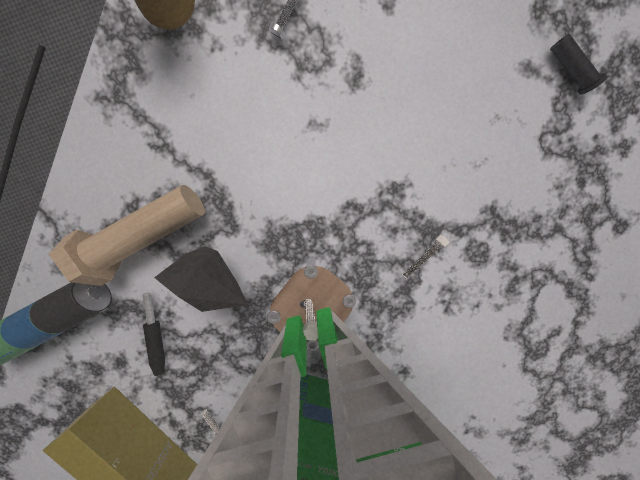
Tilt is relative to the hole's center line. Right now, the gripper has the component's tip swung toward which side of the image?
Left

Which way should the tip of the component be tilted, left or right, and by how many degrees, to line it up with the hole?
Right, 4 degrees

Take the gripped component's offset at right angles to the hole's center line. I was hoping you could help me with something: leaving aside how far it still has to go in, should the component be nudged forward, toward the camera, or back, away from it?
back

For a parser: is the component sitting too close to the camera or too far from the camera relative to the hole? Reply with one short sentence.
It is too close to the camera.

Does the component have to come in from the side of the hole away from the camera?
No

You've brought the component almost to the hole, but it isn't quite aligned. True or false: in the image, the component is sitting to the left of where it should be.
False

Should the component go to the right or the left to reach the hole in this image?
The left
